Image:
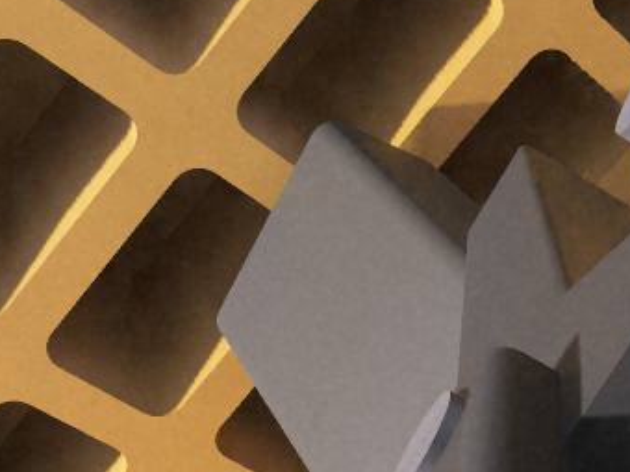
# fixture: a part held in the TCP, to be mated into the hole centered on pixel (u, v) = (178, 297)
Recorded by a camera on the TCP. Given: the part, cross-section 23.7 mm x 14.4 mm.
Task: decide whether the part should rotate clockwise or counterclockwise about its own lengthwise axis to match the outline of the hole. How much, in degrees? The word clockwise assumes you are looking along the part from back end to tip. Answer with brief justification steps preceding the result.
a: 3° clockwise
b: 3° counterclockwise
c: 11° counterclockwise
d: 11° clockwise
Across its tip, its midline runs from (271, 350) to (384, 141)
Matched to the hole, that would run from (254, 342) to (401, 151)
So it's rolled about 11° counterclockwise
Answer: d
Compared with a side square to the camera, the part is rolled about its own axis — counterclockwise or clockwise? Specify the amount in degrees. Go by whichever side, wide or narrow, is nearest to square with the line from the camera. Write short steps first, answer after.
Across its tip, its midline runs from (271, 350) to (384, 141)
Square to the camera, that would run from (233, 326) to (420, 169)
So it's rolled about 25° counterclockwise
Answer: 25° counterclockwise
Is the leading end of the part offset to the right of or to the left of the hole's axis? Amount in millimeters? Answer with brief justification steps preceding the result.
Tip at (327, 247), hole at (178, 297)
Gap along the axis ≈ 1.5 mm
Pushed straight in, it lands at (323, 241)
Its miss has a component of 155.6 px right
Scale that way ≈ 10.4 px/mm
Offset = 155.6 / 10.4 = 15.0 mm
Answer: 15.0 mm right
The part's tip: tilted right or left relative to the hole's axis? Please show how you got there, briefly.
Tip at (327, 247)
20 mm back along its center line: (408, 343)
If it were straight, that would be at (381, 347)
The difference has a component of 27.3 px right
At about 11.67 px/mm, that's 27.3 / 11.67 = 2.3 mm
Its back end leans asin(2.3 / 20) = 7° that way, so its tip points left
Answer: Left
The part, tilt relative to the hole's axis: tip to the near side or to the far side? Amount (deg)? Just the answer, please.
2° to the near side
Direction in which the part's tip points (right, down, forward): [-0.44, -0.47, 0.76]
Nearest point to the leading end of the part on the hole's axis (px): (180, 304)
